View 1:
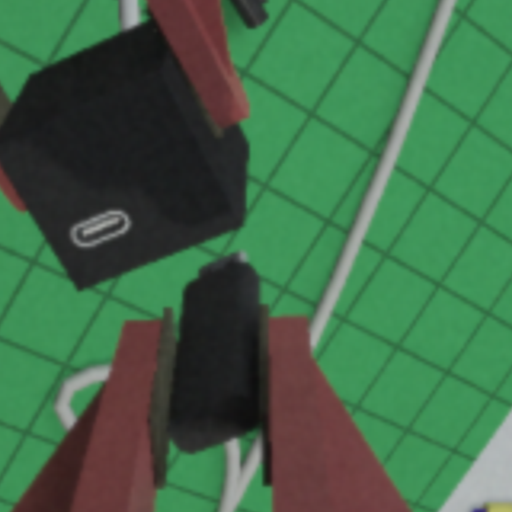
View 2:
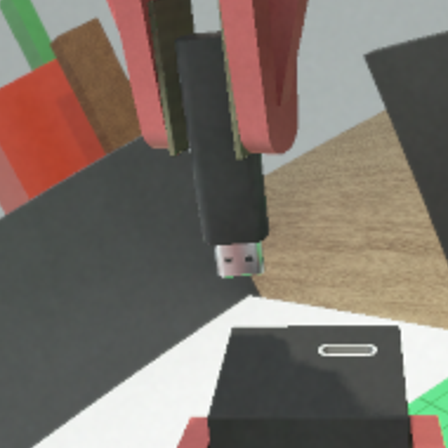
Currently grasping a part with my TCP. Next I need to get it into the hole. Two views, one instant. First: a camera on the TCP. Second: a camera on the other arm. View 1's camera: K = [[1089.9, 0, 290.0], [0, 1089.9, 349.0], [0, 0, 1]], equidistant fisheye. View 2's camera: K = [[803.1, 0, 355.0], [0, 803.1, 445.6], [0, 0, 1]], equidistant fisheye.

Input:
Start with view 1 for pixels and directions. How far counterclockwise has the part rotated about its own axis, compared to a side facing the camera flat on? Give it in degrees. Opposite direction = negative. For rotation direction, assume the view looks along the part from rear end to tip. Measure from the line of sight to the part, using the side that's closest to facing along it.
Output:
29
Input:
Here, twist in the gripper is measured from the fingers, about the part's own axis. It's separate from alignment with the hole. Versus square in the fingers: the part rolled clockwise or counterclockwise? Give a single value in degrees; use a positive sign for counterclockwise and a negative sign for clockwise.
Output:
23
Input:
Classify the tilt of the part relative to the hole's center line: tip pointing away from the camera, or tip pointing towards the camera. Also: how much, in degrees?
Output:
5° away
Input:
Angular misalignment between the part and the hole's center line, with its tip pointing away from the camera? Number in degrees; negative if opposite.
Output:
5
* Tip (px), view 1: (223, 264)
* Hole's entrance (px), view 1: (100, 228)
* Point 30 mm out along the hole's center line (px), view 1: (70, 334)
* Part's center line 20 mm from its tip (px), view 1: (219, 330)
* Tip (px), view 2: (241, 273)
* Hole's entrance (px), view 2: (347, 350)
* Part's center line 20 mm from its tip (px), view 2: (227, 167)
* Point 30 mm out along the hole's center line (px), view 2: (346, 183)
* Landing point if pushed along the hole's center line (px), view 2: (246, 328)
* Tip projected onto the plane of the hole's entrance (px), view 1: (226, 229)
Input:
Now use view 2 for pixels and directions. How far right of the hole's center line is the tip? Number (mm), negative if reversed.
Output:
-17.8
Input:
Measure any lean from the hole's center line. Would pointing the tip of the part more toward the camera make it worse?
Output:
No
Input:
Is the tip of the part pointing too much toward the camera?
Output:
No
